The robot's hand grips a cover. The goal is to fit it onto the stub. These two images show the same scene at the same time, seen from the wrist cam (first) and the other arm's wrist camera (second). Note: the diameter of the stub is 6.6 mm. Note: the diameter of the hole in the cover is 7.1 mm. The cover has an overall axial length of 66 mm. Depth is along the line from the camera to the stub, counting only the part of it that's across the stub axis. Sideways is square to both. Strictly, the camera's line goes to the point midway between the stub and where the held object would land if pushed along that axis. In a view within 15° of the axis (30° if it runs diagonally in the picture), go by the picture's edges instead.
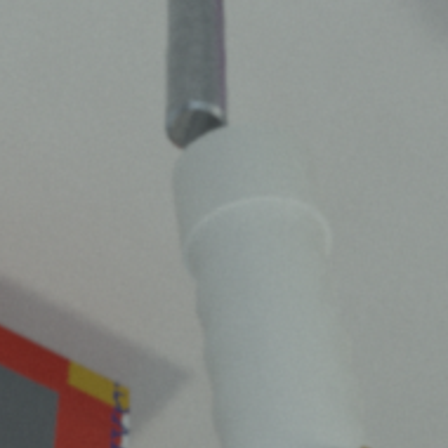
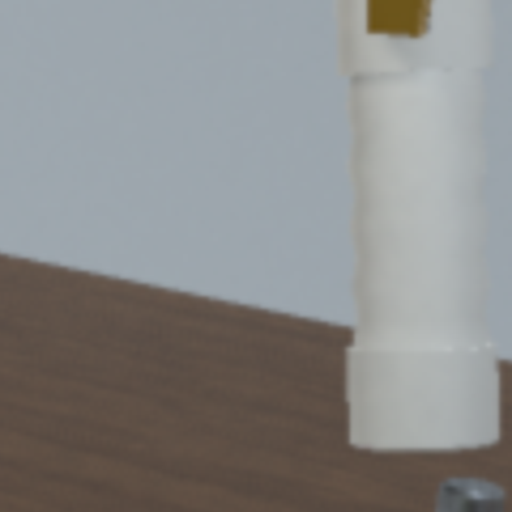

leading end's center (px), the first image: (243, 172)
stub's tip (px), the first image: (196, 130)
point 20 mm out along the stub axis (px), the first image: (197, 254)
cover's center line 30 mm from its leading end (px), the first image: (287, 411)
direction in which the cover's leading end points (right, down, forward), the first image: [-0.12, -0.66, 0.74]
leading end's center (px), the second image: (424, 443)
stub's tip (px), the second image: (473, 485)
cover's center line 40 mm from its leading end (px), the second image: (414, 65)
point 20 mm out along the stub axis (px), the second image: (501, 300)
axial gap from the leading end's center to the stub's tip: 3.6 mm
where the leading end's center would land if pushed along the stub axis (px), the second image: (419, 475)
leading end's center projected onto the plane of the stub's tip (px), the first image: (242, 151)
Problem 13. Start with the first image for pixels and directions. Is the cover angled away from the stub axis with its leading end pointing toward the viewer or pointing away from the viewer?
toward
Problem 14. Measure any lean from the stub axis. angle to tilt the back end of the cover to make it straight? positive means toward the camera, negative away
+9°
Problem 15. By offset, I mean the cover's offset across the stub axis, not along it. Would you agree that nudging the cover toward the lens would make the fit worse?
No
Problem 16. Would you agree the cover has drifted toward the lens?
No
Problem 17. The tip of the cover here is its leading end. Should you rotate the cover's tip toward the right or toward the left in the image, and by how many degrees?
Toward the right, 6°
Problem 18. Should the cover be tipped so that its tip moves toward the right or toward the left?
Its tip should move toward the right.
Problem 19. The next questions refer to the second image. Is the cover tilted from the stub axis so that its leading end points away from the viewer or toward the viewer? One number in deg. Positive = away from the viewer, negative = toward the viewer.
-6
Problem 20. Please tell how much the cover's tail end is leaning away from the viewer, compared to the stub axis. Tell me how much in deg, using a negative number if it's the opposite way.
6
